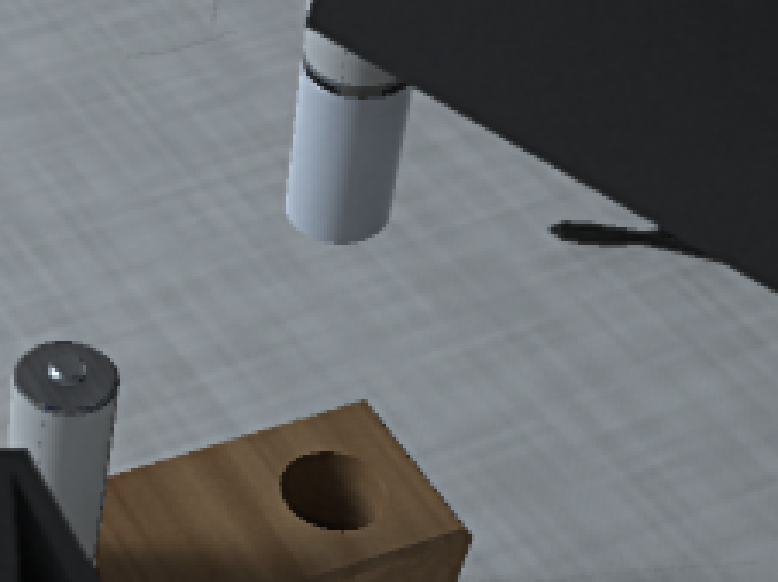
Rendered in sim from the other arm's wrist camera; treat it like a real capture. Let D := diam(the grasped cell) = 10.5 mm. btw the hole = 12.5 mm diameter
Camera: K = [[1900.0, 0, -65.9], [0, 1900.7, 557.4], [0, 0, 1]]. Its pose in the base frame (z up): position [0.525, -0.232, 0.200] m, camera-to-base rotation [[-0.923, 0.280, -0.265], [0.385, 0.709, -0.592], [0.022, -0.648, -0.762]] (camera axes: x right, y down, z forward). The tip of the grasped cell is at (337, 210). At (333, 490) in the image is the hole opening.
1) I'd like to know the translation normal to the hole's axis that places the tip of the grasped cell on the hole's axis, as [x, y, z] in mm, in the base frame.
[-4.8, 5.0, 0.0]
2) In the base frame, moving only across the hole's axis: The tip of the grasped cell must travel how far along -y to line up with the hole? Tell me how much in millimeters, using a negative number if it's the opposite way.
-5.0
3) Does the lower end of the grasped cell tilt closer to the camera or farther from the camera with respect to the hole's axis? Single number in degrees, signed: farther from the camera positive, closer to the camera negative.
5
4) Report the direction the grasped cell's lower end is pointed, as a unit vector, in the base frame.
[-0.10, -0.02, -0.99]
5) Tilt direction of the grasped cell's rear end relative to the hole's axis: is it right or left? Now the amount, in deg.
Left, 3°
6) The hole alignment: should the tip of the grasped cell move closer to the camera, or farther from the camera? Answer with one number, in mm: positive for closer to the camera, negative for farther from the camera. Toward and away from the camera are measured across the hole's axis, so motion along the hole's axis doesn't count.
0.8
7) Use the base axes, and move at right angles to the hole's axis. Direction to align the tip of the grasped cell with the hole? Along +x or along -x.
-x
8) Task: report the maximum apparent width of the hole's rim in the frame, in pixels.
110 px
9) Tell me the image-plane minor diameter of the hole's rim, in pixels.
77 px
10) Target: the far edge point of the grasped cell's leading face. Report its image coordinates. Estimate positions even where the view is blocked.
(346, 177)
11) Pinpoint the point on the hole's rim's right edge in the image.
(387, 503)
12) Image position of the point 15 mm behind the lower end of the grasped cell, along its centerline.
(354, 92)
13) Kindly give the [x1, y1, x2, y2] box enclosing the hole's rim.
[280, 451, 387, 531]
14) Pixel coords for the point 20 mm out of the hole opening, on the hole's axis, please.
(367, 365)
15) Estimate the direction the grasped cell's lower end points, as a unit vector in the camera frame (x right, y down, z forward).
[0.06, 0.60, 0.80]
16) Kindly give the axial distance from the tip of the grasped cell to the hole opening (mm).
38.8 mm
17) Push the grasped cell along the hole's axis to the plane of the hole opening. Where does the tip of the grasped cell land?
(276, 472)
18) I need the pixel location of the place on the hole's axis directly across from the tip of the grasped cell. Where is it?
(404, 229)
